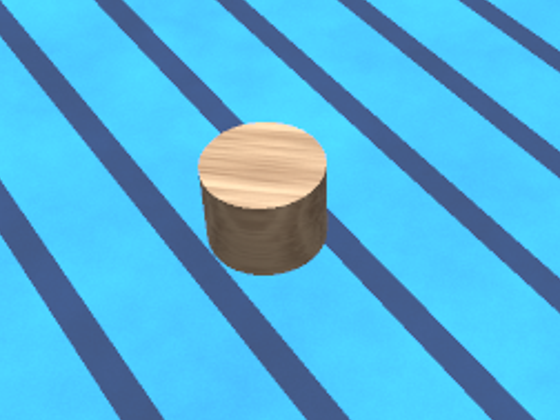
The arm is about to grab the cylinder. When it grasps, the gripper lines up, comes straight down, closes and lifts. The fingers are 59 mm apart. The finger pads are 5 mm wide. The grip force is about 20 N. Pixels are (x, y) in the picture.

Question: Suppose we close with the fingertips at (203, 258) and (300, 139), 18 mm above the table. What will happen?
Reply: It's held firmly, and lifts cleanly.
